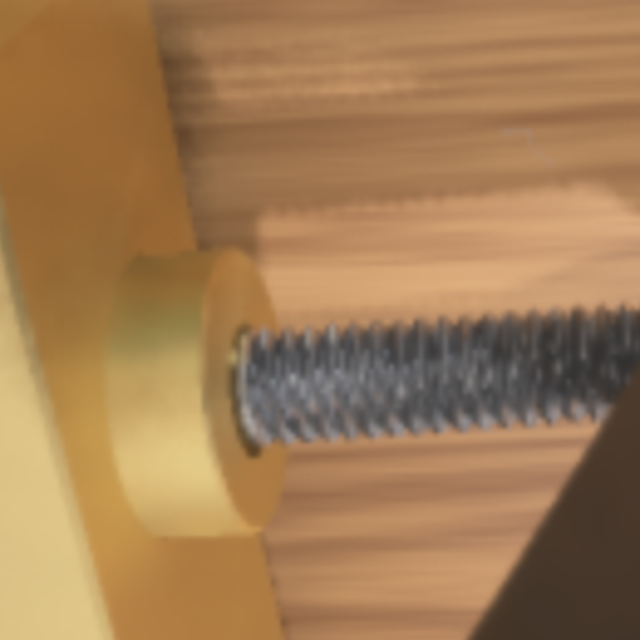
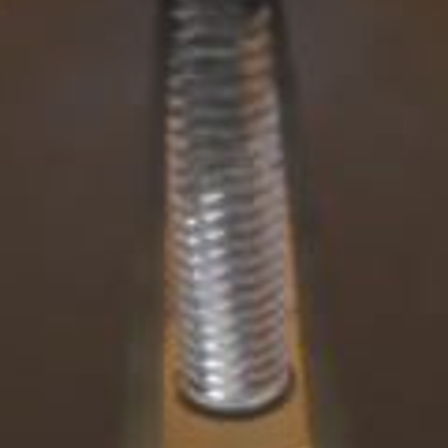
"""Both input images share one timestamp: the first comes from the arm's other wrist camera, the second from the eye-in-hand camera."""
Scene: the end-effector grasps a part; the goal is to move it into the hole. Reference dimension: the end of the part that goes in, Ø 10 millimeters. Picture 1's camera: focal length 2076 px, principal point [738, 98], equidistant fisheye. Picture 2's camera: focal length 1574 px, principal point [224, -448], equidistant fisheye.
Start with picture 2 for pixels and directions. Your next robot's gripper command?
It's lined up and straight, so slide it straight in.
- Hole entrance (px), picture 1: [249, 390]
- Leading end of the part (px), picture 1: [252, 387]
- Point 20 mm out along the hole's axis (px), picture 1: [486, 374]
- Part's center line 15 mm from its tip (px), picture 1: [428, 375]
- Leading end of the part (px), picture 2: [233, 378]
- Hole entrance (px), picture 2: [234, 382]
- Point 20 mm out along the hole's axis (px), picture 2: [227, 202]
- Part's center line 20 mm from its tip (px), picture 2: [227, 198]
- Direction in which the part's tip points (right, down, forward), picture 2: [0.03, 0.99, 0.16]
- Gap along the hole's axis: 0.2 mm
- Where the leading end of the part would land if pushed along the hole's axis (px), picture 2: [233, 379]
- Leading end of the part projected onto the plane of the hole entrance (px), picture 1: [250, 387]
